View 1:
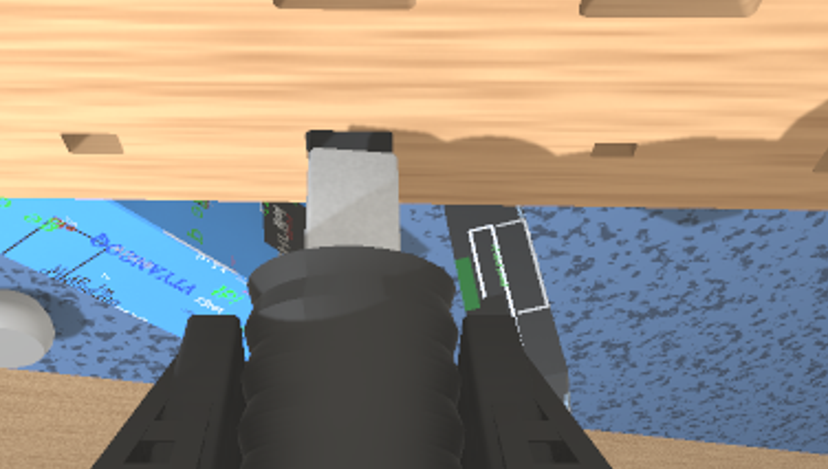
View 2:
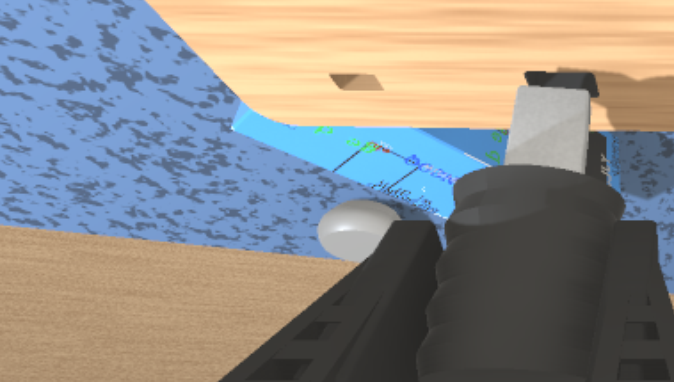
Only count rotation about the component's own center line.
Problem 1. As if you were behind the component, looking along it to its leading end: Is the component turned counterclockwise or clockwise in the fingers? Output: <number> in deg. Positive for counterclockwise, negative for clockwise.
-7

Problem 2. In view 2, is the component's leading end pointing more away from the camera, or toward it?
Away

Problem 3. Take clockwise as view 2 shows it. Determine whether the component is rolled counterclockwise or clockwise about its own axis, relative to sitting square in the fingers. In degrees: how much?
Clockwise, 7°

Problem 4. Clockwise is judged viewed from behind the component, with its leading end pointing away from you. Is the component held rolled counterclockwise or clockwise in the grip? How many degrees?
Clockwise, 7°

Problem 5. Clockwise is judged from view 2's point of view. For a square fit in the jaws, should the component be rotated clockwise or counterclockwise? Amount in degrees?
Counterclockwise, 7°
